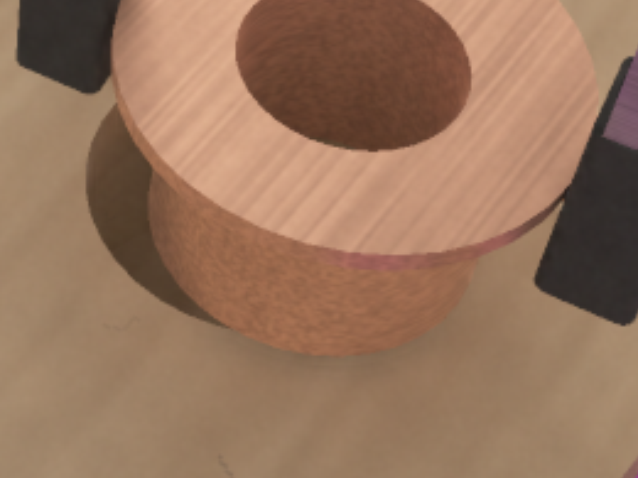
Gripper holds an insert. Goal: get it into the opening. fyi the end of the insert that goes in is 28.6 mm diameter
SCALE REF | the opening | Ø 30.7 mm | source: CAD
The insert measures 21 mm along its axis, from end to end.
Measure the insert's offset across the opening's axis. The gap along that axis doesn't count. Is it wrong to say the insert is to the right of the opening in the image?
No
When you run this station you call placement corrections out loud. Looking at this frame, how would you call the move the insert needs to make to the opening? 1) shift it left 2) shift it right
1
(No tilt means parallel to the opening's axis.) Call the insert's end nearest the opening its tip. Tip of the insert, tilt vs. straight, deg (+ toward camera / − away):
1.9°
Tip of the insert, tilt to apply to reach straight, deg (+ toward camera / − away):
-1.9°
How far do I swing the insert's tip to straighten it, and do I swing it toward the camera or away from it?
1.9°, away from the camera
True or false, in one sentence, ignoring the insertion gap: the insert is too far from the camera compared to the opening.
False, it is not too far from the camera.
